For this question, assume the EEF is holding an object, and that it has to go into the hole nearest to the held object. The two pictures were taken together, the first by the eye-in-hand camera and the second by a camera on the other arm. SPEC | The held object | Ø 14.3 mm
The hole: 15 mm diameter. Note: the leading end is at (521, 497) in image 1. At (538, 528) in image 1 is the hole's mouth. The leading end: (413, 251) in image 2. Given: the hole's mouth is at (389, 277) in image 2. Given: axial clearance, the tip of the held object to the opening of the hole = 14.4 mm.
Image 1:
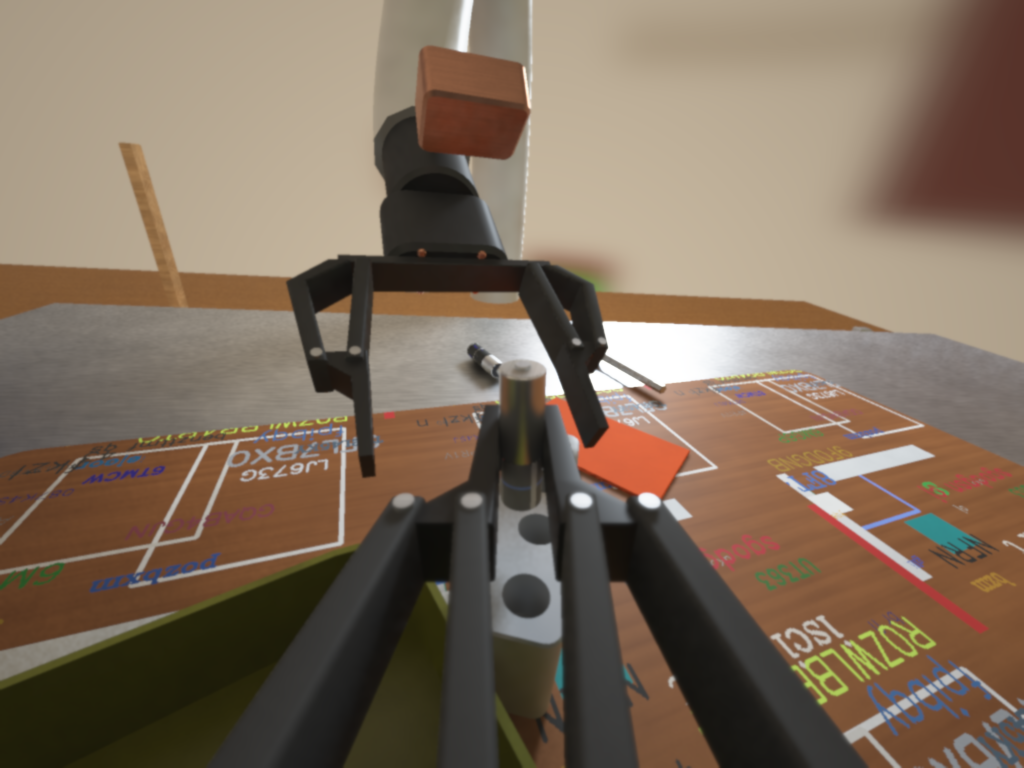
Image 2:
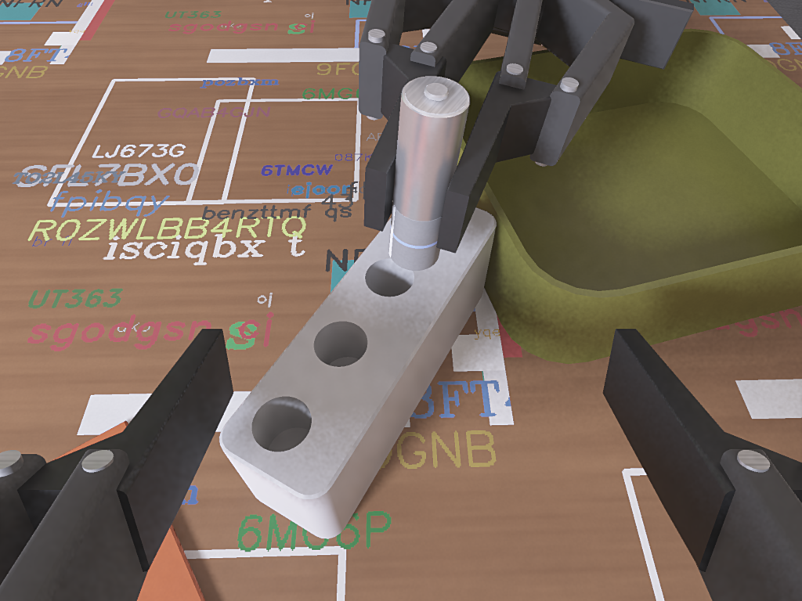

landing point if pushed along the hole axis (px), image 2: (413, 283)
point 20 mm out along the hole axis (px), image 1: (544, 486)
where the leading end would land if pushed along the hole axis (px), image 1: (517, 527)

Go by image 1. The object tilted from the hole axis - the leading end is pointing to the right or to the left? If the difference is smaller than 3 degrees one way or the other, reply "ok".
right
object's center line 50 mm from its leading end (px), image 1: (522, 367)
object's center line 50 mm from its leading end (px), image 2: (436, 94)
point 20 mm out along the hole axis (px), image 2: (388, 231)
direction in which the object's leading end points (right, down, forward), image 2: [-0.08, 0.58, 0.81]
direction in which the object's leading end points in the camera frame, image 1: [0.00, 0.89, 0.45]

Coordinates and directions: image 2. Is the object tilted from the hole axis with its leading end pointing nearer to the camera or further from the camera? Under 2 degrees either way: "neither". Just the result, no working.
neither
